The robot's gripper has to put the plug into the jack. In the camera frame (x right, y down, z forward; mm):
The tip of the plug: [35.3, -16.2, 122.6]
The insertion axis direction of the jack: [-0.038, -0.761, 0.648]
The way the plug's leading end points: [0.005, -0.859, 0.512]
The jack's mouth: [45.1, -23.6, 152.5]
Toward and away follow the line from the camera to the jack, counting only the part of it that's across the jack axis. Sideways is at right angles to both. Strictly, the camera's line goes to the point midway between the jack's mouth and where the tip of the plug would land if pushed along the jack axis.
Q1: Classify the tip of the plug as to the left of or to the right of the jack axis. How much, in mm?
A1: 1.9 mm left
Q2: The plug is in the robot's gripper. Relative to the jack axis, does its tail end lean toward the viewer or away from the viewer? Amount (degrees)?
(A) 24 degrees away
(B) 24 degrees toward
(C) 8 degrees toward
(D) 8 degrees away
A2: D
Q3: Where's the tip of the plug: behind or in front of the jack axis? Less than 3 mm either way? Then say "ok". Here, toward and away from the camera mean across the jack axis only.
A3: in front
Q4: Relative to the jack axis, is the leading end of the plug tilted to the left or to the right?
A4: right
